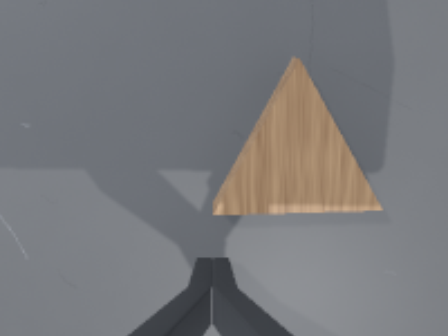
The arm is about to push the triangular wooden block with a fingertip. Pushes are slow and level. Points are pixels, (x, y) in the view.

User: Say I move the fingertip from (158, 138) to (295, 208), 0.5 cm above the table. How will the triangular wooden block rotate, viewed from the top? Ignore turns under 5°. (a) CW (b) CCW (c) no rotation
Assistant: b
